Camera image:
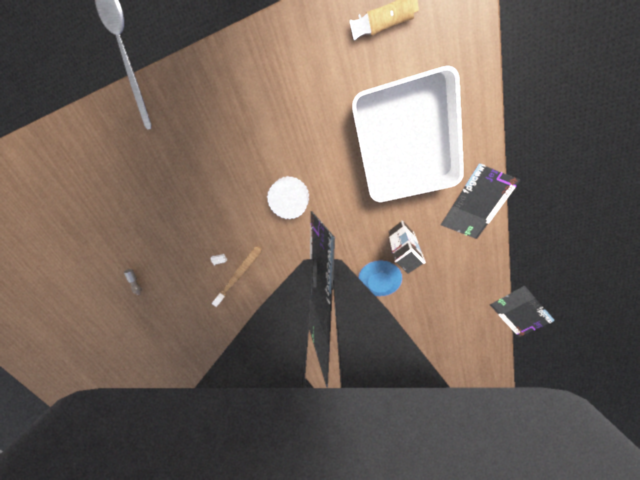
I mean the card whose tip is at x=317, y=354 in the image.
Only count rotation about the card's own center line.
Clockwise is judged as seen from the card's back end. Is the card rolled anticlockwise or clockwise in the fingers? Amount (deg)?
13 deg anticlockwise
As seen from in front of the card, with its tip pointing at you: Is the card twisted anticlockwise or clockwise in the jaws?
clockwise
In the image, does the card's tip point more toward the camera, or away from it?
away
